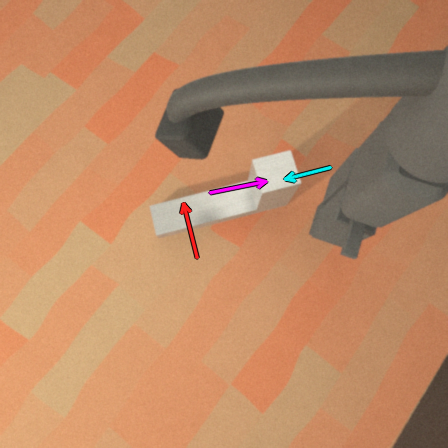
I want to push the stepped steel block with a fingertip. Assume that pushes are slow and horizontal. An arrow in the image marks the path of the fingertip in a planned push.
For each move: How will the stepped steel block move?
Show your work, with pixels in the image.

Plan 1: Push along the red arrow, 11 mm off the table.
Center of mass: (242, 195)
Path: (197, 257) to (183, 204)
Looking along the push, its line passes 53 mm left of the center of mass.
Pushing on the left turns it clockwise.
Answer: It slides, and turns clockwise by about 30° (seen from above).
